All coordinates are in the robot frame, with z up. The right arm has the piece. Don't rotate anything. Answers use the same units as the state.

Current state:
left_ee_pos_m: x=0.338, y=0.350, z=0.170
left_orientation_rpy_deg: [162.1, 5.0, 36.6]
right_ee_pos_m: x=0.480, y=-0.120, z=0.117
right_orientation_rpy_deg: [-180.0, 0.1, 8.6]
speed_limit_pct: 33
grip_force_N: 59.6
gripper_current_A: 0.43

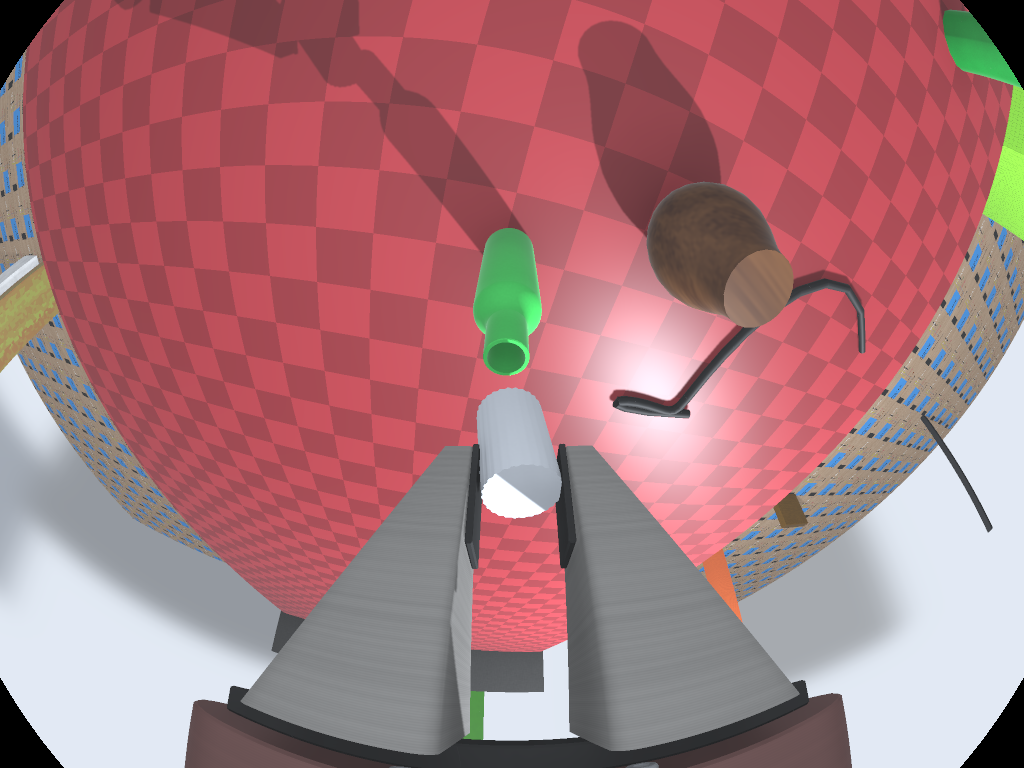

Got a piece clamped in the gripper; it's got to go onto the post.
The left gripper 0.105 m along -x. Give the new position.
x=0.233, y=0.350, z=0.170

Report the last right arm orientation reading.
[-180.0, 0.1, 8.6]
